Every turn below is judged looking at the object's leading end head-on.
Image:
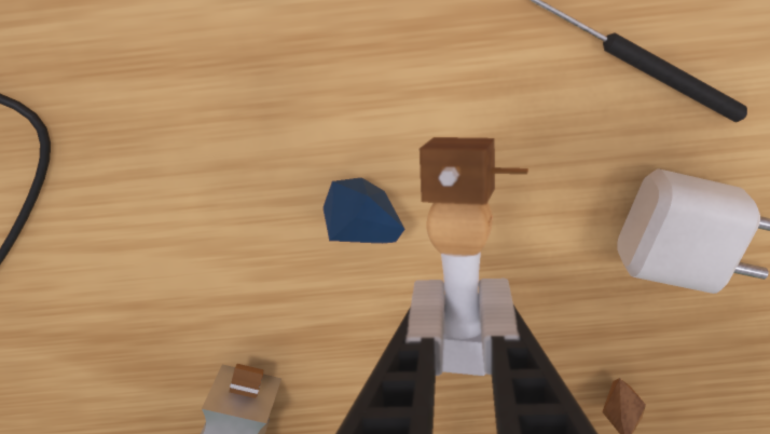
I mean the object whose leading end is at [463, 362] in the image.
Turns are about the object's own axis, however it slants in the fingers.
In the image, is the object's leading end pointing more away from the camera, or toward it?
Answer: away
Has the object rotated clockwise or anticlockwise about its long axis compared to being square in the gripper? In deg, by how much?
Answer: anticlockwise, 12°
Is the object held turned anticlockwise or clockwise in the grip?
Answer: anticlockwise
